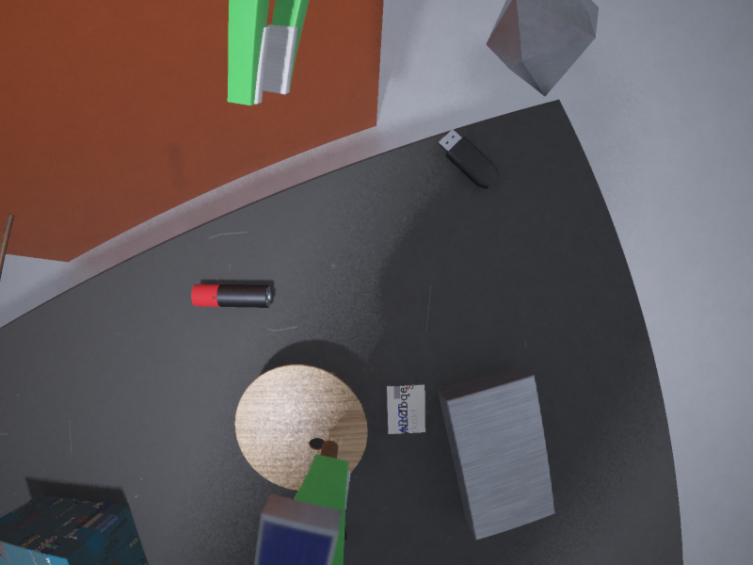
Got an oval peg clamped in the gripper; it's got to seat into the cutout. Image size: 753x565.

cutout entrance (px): [317, 444]
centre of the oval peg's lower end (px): [330, 446]
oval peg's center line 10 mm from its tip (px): [329, 451]
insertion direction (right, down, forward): [-0.02, 0.04, 1.00]
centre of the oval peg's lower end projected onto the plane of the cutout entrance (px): [332, 439]
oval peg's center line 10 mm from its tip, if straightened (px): [329, 452]
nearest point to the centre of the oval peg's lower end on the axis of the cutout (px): [314, 451]
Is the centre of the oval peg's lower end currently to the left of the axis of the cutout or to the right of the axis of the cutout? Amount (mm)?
7 mm right
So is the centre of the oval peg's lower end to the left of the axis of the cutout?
no
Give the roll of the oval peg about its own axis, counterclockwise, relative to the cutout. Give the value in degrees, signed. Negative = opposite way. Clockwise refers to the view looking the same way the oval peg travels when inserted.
-15
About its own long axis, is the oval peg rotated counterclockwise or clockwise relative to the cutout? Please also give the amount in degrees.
15 degrees clockwise
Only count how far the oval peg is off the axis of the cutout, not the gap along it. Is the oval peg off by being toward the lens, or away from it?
Toward the lens, 6 mm.
